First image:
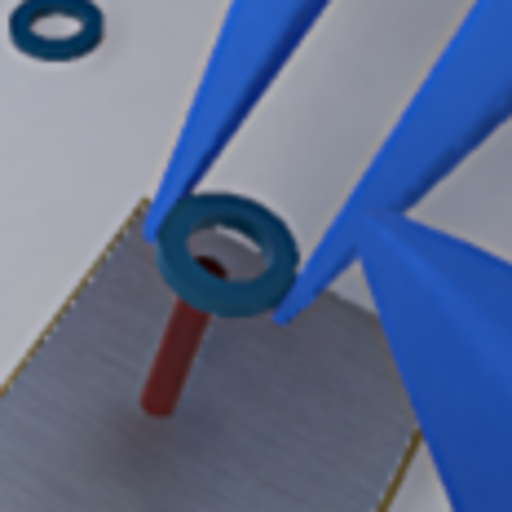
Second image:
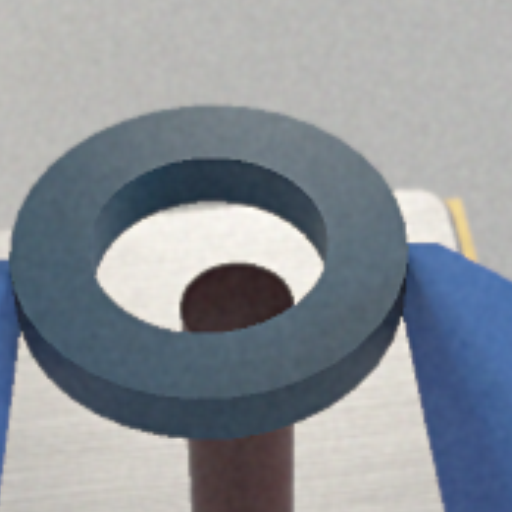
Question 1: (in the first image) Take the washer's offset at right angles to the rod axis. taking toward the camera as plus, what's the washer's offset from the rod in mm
-1.2 mm
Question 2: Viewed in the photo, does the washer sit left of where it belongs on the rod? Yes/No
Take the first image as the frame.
No
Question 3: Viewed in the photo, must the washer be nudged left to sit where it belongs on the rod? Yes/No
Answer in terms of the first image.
Yes
